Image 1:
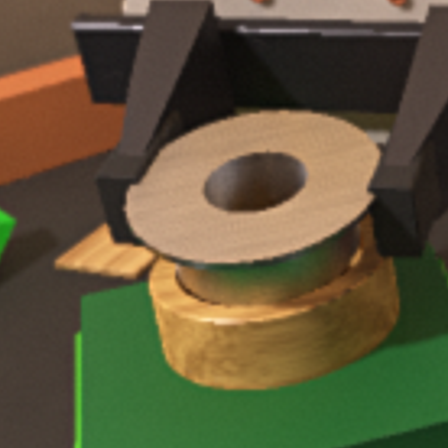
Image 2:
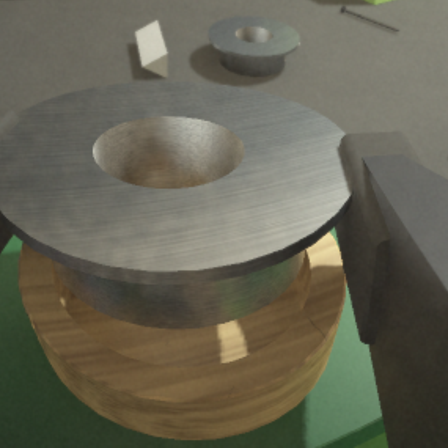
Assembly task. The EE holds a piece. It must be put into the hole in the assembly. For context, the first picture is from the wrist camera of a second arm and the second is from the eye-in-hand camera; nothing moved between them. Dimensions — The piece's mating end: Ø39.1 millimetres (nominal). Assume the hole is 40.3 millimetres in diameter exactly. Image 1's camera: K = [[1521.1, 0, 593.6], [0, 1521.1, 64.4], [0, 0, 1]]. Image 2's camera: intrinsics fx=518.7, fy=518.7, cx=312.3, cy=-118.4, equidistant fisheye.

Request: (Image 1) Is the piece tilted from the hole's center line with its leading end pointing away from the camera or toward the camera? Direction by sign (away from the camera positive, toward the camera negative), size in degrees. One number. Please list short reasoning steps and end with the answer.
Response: Leading end at (268, 246)
10 mm back along its center line: (261, 208)
If it were straight, that would be at (261, 204)
The difference has a component of 3.5 px toward the camera
At about 2.07 px/mm, that's 3.5 / 2.07 = 1.7 mm
Its tail end leans asin(1.7 / 10) = 10° that way, so its leading end points away from the camera
=> 10
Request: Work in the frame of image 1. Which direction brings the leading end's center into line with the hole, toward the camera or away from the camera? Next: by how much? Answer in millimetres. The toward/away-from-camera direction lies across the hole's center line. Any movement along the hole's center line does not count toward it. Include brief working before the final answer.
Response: Image 1: leading end at (268, 246), hole at (270, 256)
Image 2: leading end at (176, 239), hole at (180, 260)
Let g be the gap along the axis, d the offset away from image 1's camera, and s the offset to the right in image 1
s ≈ 0.0 mm
In image 1 it looks 2.3 mm out along the axis: 0.89 g + 0.46 d = 2.3
In image 2 it looks 3.4 mm out along the axis: 0.63 g - 0.75 d - 0.19 s = 3.4
Solving: g = 3.4 mm, d = -1.6 mm
=> 1.6 mm away
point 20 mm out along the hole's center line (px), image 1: (255, 173)
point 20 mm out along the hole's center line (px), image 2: (175, 169)
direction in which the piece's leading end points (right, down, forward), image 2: [-0.03, 1.00, -0.01]
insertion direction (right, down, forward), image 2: [-0.10, 0.98, 0.14]
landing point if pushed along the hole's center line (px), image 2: (177, 252)
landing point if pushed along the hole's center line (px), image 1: (271, 260)
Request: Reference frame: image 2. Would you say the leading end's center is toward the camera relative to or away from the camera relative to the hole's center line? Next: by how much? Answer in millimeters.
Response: 1.6 mm away
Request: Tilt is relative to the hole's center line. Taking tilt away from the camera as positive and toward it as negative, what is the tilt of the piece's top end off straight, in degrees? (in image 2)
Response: +10°
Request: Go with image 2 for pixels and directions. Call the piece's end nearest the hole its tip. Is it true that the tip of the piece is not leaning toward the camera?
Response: No
